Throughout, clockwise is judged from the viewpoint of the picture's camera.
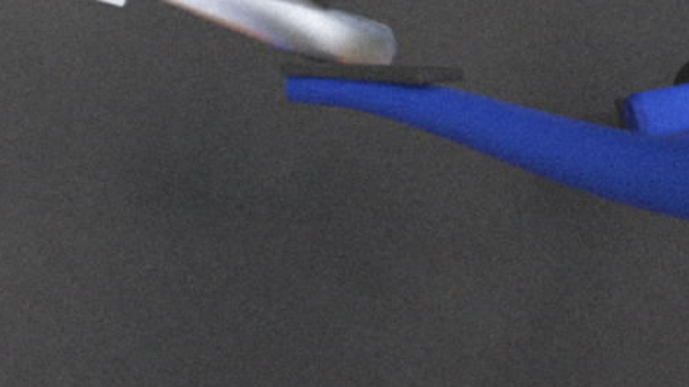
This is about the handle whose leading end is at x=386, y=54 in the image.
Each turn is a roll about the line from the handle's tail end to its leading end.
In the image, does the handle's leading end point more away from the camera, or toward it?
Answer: away

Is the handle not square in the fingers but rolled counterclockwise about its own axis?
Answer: no
